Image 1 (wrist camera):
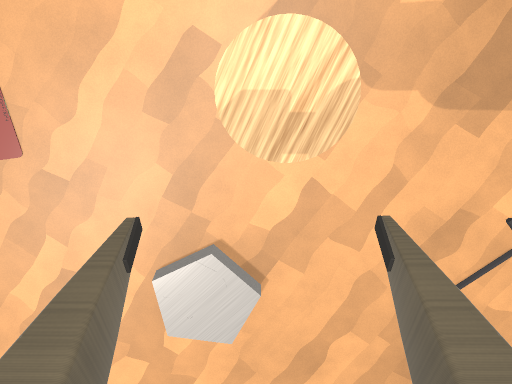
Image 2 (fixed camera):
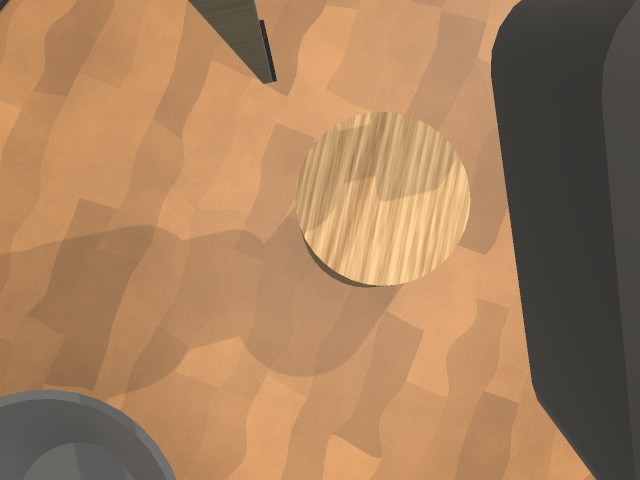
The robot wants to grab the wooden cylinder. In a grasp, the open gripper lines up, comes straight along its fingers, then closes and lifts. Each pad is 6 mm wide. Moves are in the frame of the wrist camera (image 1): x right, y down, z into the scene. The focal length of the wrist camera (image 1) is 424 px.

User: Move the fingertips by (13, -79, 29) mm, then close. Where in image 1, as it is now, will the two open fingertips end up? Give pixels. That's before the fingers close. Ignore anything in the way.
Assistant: (194, 15) and (388, 14)

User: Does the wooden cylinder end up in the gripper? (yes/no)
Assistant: no

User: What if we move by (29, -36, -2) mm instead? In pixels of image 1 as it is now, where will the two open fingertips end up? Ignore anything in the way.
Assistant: (228, 109) and (466, 107)

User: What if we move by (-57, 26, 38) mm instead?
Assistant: (29, 278) and (212, 277)

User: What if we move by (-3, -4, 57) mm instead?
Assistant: (167, 205) and (333, 204)

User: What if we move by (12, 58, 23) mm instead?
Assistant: (190, 371) and (390, 370)

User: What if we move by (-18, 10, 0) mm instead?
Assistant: (85, 253) and (319, 252)

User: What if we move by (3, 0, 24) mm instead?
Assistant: (167, 218) and (366, 216)

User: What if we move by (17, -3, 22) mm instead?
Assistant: (201, 209) and (403, 208)
